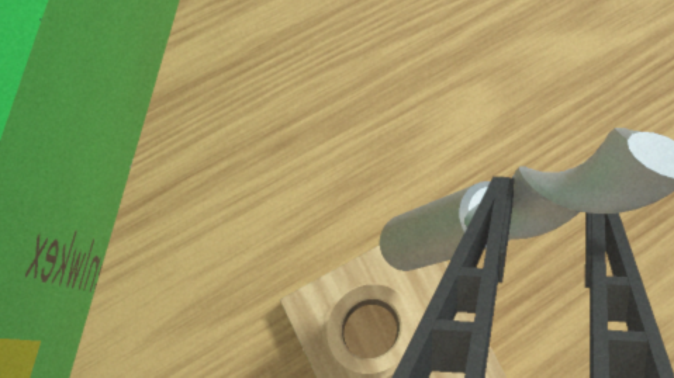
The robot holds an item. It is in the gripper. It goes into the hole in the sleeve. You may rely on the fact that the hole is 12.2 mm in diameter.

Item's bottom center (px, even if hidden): (404, 243)
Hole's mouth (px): (370, 328)
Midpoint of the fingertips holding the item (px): (550, 194)
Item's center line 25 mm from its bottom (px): (451, 227)
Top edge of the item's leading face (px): (405, 220)
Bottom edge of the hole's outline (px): (368, 358)
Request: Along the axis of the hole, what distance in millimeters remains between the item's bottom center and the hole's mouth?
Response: Can't tell exactly when looking along the axis: probably 0 to 23 mm. A look from the side would help.
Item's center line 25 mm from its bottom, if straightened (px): (408, 228)
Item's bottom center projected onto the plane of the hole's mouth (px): (402, 248)
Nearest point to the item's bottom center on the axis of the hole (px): (371, 326)
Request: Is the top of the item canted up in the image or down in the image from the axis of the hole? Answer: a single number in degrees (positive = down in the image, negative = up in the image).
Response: -1.3
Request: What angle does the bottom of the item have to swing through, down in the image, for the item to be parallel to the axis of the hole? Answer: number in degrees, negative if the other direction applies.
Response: -1.3
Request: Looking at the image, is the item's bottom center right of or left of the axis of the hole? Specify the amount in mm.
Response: 6 mm right
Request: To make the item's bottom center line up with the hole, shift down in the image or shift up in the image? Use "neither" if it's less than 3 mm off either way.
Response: Down
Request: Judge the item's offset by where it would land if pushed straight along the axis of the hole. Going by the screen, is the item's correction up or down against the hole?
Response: The correction is down on the screen.
